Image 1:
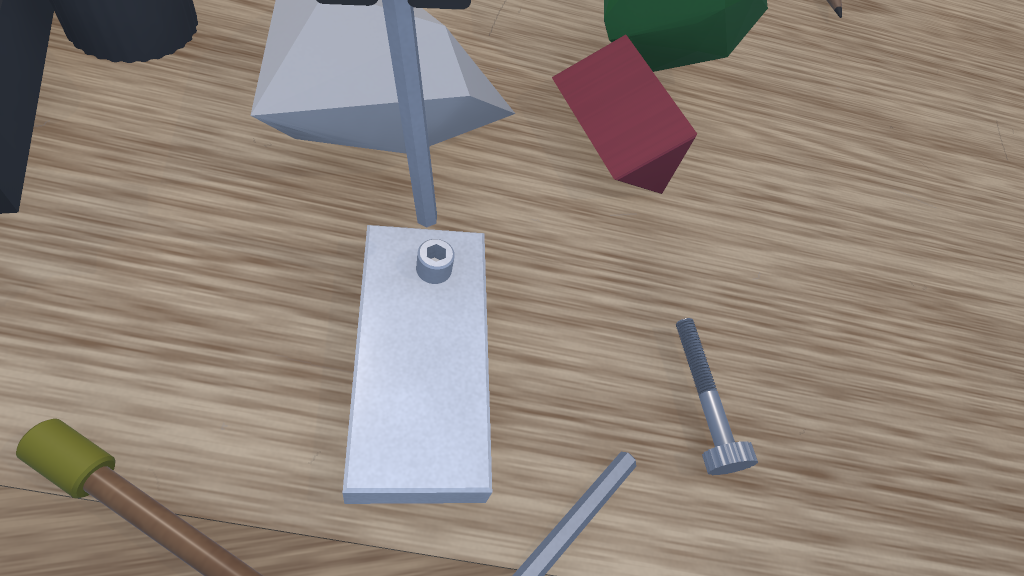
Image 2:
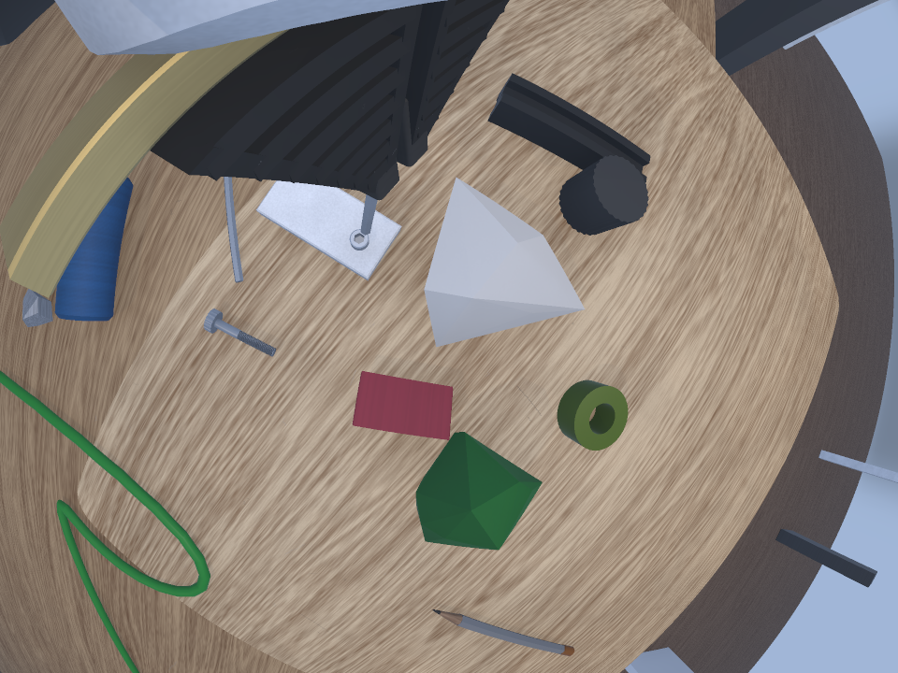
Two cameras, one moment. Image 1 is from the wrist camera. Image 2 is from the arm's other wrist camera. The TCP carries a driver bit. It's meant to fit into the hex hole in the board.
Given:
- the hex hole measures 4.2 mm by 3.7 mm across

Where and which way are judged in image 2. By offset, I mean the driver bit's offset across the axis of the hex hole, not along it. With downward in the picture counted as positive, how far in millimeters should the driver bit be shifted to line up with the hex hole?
+1.1 mm
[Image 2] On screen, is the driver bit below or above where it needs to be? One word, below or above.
above
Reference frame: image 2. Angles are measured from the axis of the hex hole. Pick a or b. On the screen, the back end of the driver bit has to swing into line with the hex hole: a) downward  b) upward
a
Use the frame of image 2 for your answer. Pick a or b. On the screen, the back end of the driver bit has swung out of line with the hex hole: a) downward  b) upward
b
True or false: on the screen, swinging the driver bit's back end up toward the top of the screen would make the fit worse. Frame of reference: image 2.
True
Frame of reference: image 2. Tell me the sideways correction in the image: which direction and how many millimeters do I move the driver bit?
Left, 2.5 mm
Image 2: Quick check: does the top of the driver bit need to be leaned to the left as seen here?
Yes.
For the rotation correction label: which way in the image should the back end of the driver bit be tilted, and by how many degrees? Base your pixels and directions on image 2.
Left, 5°
